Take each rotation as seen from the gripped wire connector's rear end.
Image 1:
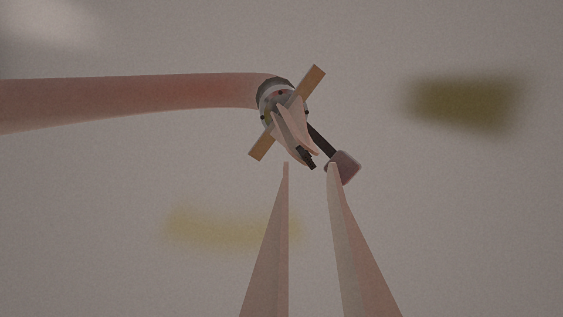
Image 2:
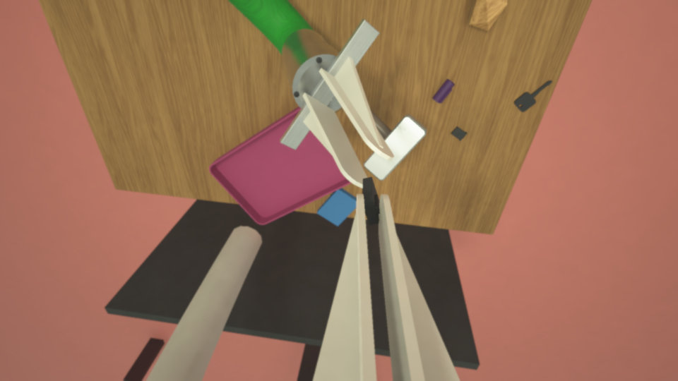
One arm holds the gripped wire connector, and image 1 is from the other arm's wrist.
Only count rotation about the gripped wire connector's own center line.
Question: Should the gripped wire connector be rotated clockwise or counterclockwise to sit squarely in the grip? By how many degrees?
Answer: clockwise, 17.8°
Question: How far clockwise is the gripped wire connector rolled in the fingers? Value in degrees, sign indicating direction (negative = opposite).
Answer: -17.8
